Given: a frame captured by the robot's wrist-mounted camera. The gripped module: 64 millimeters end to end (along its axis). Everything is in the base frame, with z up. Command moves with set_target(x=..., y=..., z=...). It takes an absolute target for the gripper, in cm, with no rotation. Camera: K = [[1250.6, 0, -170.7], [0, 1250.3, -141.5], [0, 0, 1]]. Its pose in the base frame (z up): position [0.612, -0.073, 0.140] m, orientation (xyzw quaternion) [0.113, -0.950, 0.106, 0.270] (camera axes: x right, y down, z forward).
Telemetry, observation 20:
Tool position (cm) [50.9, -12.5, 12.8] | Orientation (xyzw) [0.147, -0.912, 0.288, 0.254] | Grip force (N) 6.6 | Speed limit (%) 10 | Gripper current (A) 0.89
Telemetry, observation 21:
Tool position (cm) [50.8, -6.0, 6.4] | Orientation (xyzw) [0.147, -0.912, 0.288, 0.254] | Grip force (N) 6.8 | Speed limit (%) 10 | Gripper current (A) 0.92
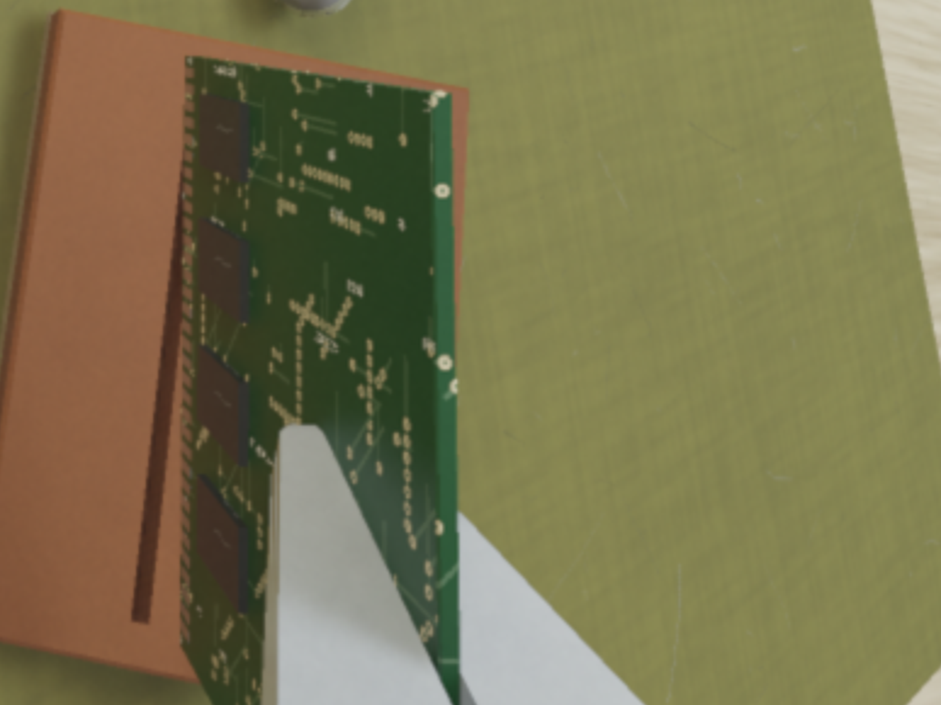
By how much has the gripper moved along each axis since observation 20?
[-0.1, 6.5, -6.4]
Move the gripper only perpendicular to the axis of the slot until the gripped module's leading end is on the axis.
set_target(x=50.6, y=-6.0, z=6.5)
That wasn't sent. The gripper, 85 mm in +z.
set_target(x=50.8, y=-6.0, z=14.9)
